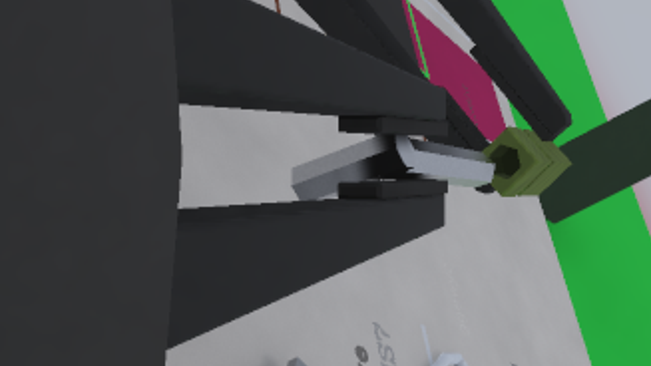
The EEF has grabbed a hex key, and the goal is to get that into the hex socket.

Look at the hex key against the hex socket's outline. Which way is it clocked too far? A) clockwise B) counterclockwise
A

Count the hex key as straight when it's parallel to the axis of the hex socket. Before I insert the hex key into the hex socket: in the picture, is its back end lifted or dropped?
Lifted

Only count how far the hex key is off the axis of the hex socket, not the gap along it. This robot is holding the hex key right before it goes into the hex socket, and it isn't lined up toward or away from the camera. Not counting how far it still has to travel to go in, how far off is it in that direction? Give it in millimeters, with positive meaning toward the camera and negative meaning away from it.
-1.6 mm

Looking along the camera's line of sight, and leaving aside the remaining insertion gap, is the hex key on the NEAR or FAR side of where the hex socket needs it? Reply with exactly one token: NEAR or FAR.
FAR

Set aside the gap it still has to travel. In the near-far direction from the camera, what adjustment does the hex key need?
Move it nearer the camera.

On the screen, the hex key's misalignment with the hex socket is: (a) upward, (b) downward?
(b) downward

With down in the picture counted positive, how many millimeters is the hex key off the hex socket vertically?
1.6 mm
